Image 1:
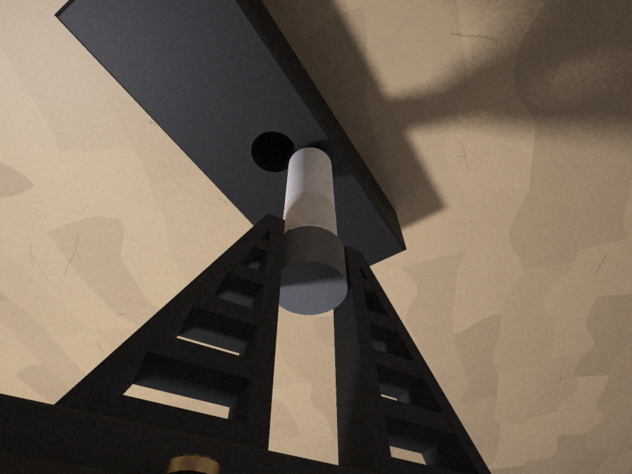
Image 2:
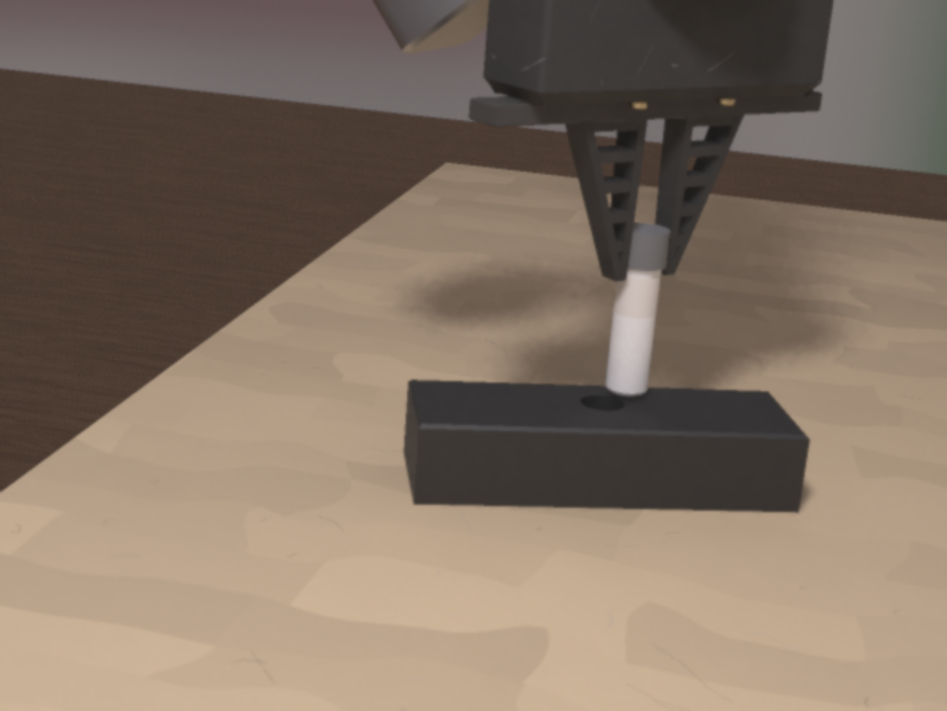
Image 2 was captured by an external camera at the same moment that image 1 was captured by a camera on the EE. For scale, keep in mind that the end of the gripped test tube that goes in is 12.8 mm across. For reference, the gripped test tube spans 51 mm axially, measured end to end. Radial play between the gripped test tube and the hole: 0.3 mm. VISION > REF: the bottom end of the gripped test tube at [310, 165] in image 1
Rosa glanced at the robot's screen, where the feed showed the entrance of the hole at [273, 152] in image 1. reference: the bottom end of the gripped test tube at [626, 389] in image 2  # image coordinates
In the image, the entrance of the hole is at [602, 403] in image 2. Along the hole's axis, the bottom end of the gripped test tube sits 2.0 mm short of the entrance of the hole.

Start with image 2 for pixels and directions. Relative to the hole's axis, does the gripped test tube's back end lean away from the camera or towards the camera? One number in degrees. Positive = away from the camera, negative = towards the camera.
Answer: 0
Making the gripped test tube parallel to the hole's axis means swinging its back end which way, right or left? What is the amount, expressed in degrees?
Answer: 0 degrees
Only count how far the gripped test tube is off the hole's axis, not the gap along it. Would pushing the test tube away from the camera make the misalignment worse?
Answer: Yes
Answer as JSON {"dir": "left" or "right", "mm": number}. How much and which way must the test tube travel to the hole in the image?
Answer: {"dir": "left", "mm": 6.6}
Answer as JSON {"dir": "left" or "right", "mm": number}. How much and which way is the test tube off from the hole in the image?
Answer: {"dir": "right", "mm": 6.6}
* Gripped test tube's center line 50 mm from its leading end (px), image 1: [308, 287]
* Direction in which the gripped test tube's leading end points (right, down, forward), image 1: [-0.01, -0.63, 0.78]
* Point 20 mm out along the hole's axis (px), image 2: [609, 339]
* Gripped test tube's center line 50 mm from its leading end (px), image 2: [643, 230]
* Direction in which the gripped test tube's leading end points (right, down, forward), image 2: [-0.07, 0.95, 0.31]
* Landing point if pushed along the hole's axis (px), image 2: [625, 395]
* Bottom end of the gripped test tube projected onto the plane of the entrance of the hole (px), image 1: [310, 162]
